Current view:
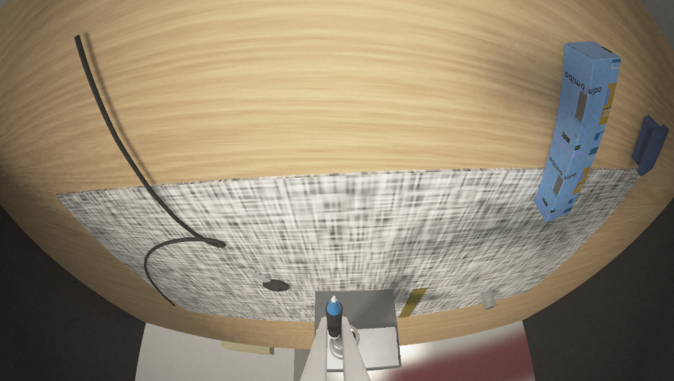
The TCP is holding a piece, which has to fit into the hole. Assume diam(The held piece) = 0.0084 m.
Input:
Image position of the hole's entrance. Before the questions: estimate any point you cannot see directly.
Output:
(345, 336)
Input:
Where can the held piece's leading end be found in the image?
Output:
(334, 334)
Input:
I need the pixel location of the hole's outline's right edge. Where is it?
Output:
(355, 336)
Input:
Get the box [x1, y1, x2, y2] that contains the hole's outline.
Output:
[335, 327, 355, 346]
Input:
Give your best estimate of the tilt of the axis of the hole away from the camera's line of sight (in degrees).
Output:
10°
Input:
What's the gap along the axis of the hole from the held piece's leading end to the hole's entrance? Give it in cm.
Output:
Hard to tell when looking along the axis: about 0.60 to 2.70 cm. A look from the side would help.
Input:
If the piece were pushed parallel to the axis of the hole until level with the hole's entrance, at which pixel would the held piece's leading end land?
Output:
(334, 336)
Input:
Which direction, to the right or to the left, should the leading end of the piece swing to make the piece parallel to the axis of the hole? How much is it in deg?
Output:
0°
